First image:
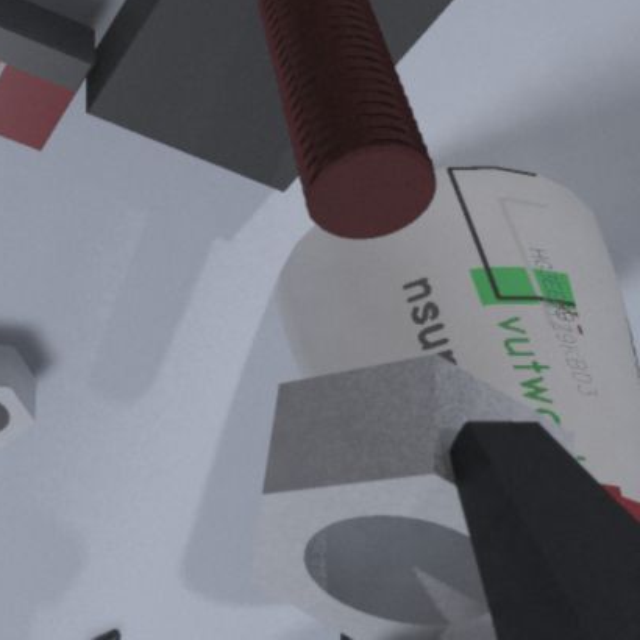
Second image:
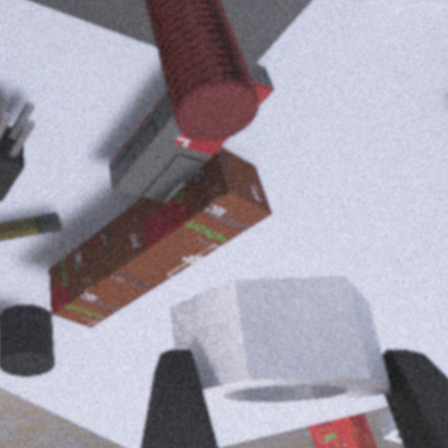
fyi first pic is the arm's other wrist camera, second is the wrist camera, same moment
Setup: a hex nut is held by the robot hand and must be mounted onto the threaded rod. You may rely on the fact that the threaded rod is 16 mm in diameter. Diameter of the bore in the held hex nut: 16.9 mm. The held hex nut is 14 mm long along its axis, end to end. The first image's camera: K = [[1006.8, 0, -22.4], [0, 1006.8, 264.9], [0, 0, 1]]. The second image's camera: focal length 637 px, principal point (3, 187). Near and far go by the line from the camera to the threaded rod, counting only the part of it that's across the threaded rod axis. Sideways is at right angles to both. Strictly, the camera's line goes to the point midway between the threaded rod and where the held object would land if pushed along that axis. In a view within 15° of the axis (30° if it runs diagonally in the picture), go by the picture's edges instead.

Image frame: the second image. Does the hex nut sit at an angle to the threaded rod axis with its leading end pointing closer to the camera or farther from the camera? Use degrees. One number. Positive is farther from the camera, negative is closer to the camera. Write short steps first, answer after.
If it were straight, the hex nut would be seen about 62° from end-on
It's seen about 75° from end-on
Its tail end leans 75 - 62 = 13° farther from the camera, so its leading end points closer to the camera
Answer: -13
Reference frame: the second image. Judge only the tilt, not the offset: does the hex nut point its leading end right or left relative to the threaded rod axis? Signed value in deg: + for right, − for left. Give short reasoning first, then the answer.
Leading end at (267, 303)
10 mm back along its center line: (279, 368)
If it were straight, that would be at (286, 363)
The difference has a component of 8.6 px left
At about 7.24 px/mm, that's 8.6 / 7.24 = 1.2 mm
Its tail end leans asin(1.2 / 10) = 7° that way, so its leading end points right
Answer: 7
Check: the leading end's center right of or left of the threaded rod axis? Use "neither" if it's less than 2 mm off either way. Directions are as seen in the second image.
neither
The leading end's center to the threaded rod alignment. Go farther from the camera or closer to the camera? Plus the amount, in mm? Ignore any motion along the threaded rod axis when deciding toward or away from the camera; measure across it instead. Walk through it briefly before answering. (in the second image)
The second image: leading end at (267, 303), threaded rod at (217, 114)
The first image: leading end at (406, 453), threaded rod at (371, 197)
Let g be the gap along the axis, d the offset away from the second image's camera, and s the offset to the right in the second image
s ≈ -1.6 mm
In the second image it looks 30.2 mm out along the axis: 0.72 g + 0.7 d + 0.01 s = 30.2
In the first image it looks -3.9 mm across the axis (right is positive): -1.0 d - 0.03 s = -3.9
Solving: g = 38.1 mm, d = 3.9 mm
Answer: Closer, 3.9 mm
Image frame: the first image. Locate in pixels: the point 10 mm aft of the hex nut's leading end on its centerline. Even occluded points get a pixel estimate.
(403, 538)
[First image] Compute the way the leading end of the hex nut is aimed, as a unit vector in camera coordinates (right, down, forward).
[0.32, -0.66, 0.68]
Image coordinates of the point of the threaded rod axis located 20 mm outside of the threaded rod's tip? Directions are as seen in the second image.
(243, 195)
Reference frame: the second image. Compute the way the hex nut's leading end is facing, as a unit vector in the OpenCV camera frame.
[0.01, -0.90, 0.44]
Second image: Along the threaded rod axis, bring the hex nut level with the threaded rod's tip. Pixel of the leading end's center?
(214, 130)
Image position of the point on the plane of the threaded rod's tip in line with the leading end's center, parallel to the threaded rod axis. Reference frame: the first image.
(336, 197)
